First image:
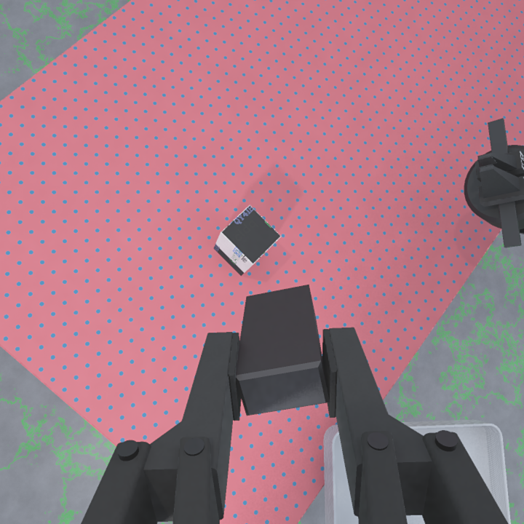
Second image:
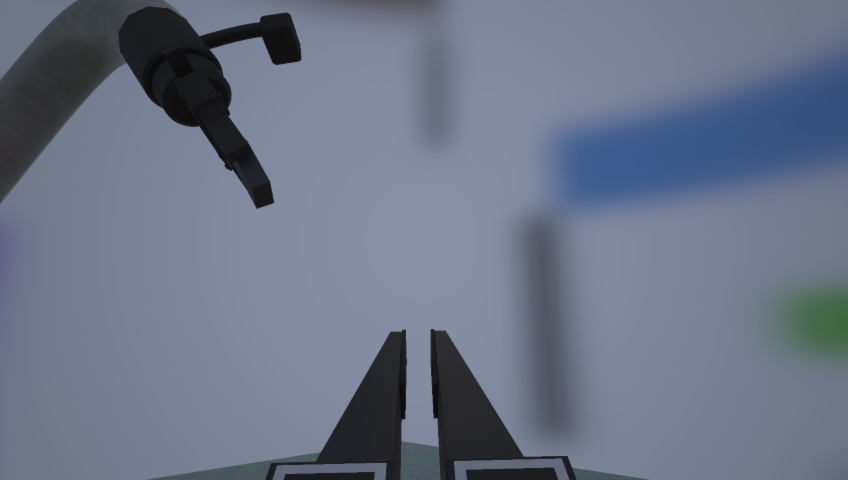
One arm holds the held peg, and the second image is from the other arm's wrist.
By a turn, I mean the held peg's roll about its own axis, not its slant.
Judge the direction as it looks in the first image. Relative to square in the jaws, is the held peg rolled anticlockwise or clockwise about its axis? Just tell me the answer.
anticlockwise

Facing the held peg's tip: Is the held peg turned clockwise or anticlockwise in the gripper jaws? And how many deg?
10° clockwise

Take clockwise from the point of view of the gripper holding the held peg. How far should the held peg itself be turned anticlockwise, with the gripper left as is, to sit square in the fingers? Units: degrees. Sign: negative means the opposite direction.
-10

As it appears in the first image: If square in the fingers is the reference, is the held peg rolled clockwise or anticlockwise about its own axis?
anticlockwise
